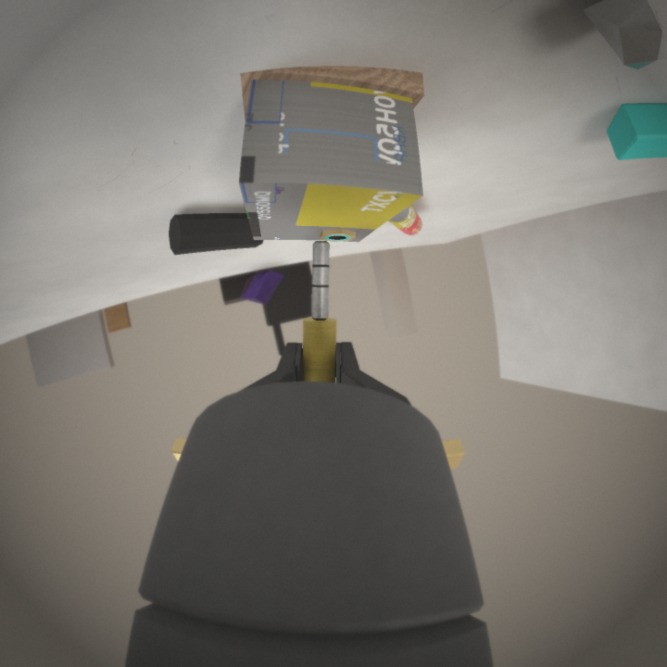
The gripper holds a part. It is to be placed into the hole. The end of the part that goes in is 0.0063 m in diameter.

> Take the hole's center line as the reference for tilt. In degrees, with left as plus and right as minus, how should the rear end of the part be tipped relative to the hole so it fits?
-1.5°
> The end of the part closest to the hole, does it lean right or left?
It leans right.
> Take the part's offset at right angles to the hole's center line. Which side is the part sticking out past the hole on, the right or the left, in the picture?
left
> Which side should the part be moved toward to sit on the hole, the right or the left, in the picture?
right
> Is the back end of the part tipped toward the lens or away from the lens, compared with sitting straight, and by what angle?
Away from the lens, 6.1°
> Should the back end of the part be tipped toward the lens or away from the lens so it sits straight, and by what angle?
Toward the lens, 6.1°
